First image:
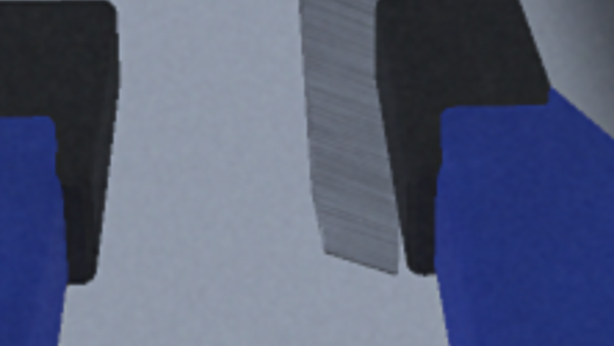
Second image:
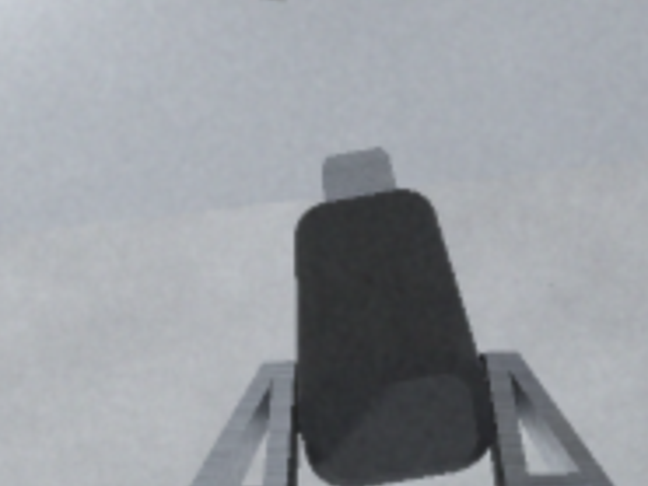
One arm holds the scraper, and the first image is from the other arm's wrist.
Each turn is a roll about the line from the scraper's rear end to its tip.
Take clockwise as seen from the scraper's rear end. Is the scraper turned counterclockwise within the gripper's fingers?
Yes
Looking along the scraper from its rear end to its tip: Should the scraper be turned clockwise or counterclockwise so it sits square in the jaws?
Clockwise
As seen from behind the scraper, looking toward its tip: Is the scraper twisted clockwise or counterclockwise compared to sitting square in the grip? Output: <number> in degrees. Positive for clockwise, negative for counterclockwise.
-7
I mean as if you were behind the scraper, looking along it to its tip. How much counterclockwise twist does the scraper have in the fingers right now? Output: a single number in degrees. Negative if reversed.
7
